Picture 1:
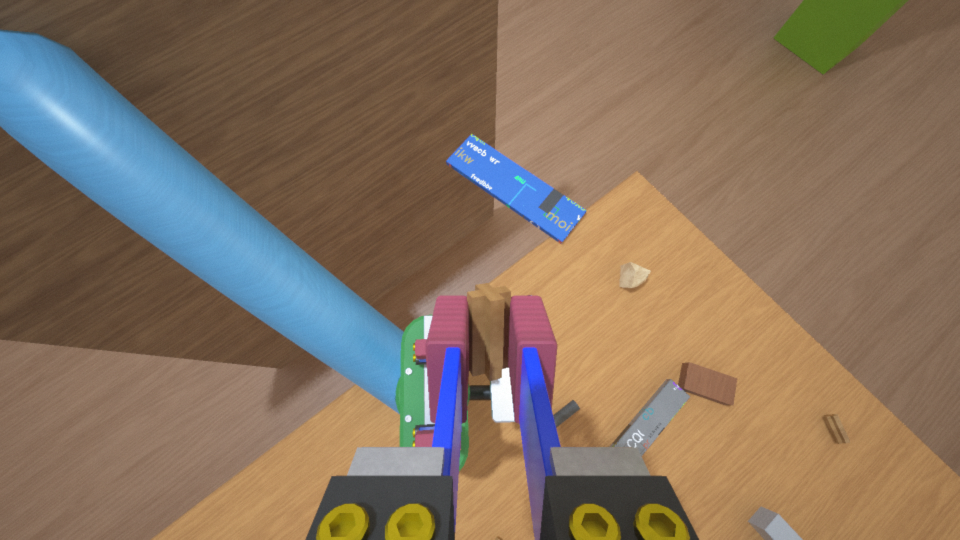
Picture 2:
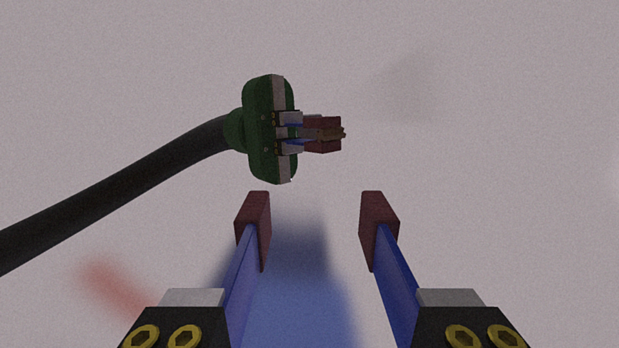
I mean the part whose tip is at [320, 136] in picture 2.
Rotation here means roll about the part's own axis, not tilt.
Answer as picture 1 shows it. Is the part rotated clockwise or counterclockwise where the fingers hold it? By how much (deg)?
Counterclockwise, 21.1°

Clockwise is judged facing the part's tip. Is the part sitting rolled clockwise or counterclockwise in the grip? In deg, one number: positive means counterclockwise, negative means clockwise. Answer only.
-21.1
